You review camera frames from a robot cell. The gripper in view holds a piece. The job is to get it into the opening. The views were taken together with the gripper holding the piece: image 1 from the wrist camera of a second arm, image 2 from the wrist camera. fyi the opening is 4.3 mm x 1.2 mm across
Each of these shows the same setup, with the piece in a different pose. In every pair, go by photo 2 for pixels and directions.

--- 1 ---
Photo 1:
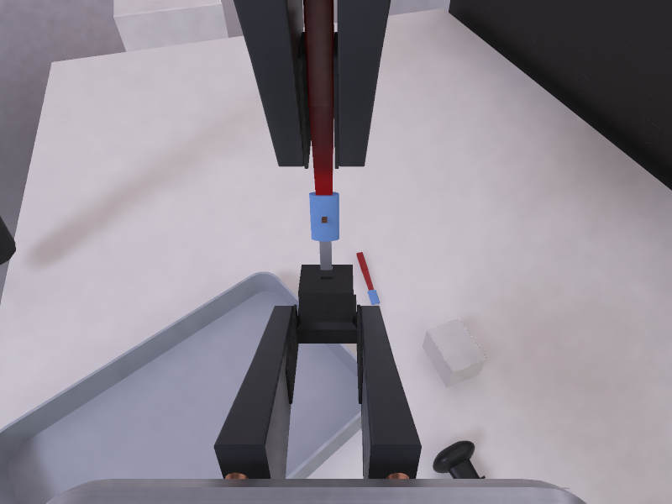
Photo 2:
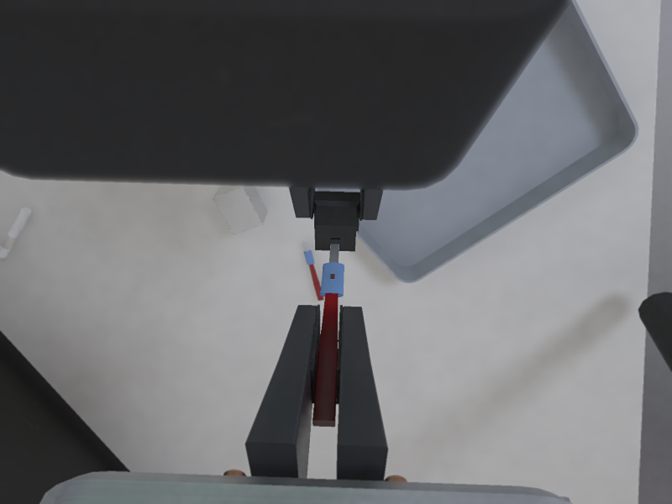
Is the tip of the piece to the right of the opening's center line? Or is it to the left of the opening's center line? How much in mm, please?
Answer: 0.0 mm
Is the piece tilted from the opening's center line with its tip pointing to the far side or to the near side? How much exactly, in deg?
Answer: 0.0°

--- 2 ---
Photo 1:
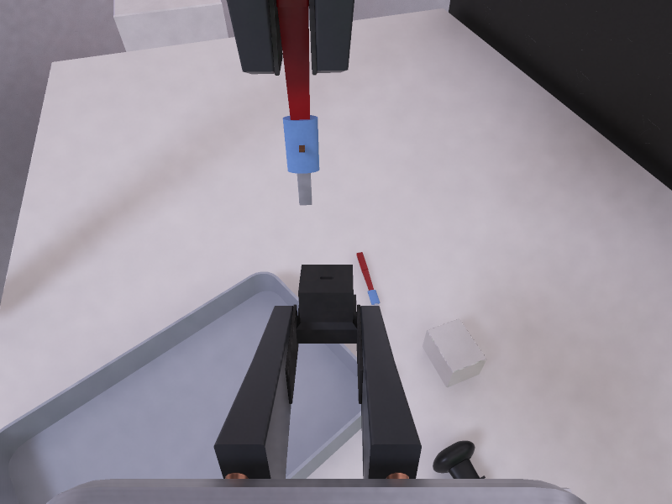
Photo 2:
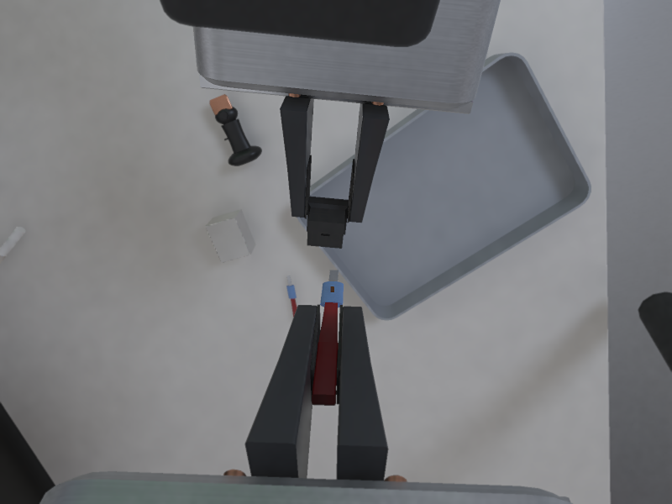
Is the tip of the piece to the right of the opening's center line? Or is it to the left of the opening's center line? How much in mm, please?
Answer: 5.5 mm right
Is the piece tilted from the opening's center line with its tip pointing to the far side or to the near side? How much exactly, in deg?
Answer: 9.7° to the far side

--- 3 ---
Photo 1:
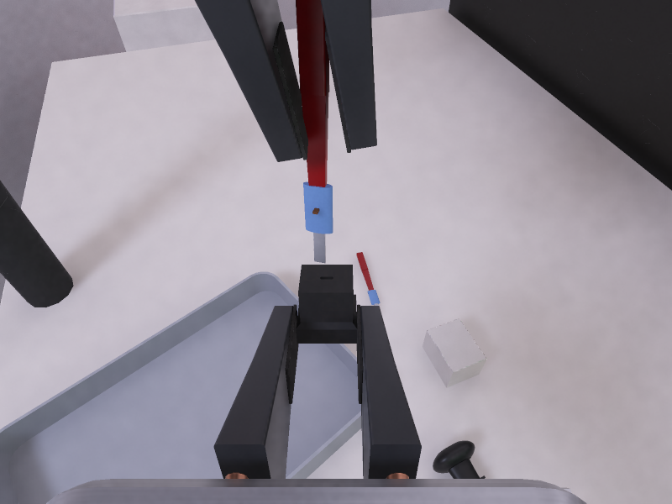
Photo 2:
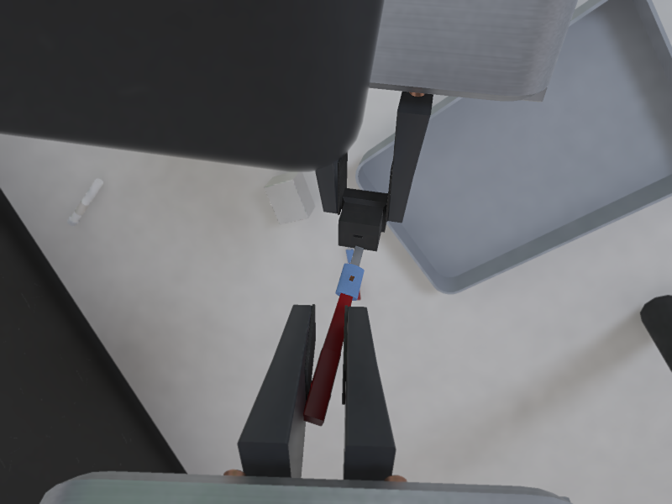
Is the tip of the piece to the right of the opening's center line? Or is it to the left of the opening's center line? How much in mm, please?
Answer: 1.9 mm right
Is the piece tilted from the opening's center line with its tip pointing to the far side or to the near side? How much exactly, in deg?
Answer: 0.7° to the far side

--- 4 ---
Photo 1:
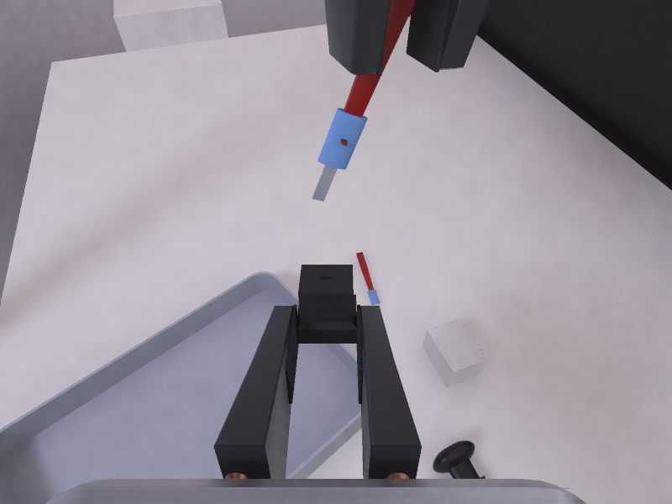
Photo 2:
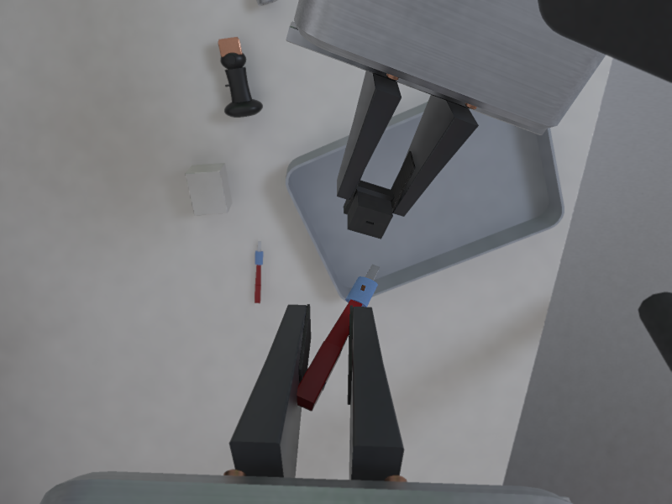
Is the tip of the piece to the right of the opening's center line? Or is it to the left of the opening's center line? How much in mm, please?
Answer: 0.8 mm right
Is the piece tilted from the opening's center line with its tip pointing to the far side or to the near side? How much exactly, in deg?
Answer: 10.4° to the far side

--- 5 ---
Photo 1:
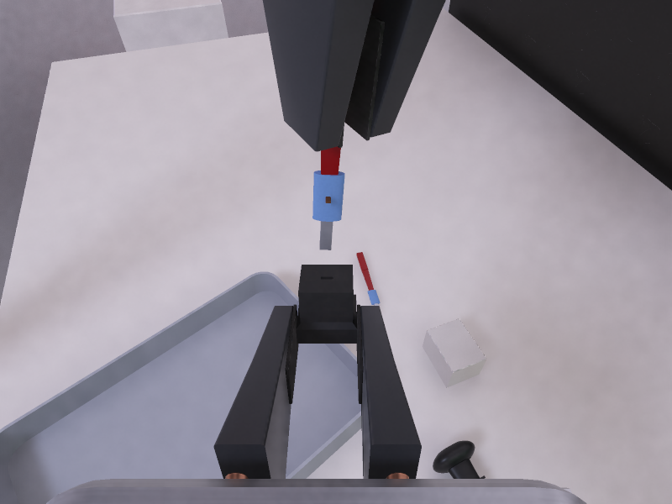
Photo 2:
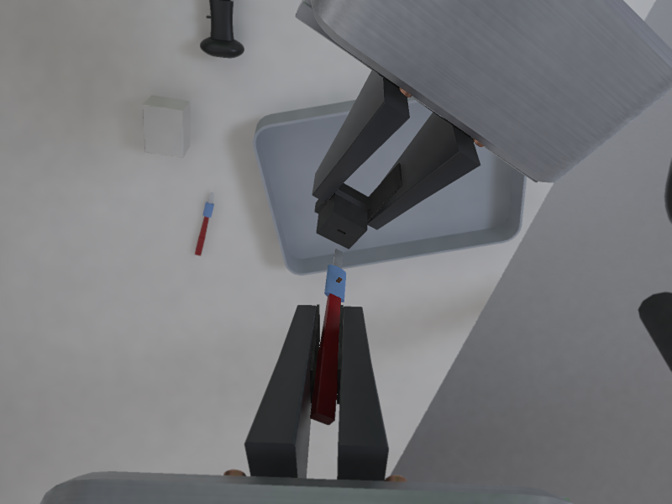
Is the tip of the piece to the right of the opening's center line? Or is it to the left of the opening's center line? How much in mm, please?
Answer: 0.6 mm left
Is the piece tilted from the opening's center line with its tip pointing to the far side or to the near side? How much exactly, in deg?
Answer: 5.5° to the far side

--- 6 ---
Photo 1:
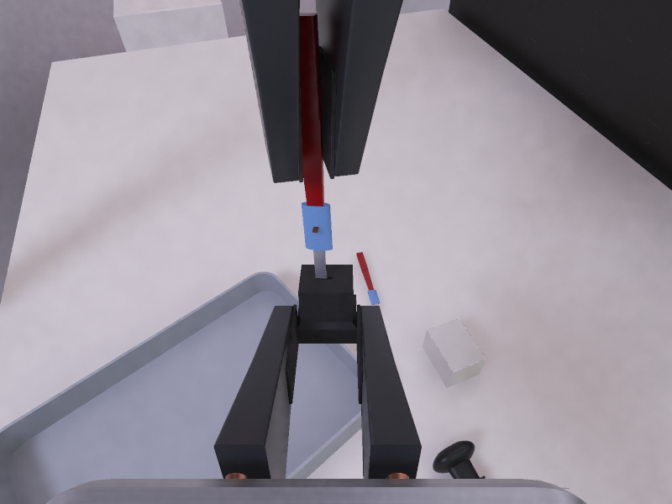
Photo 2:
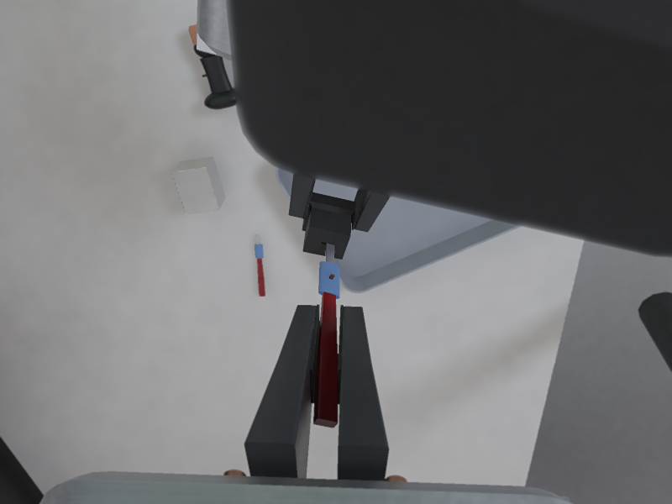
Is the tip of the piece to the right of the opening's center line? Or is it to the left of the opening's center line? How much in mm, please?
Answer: 1.7 mm right
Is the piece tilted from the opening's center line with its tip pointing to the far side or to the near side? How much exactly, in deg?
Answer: 0.2° to the near side
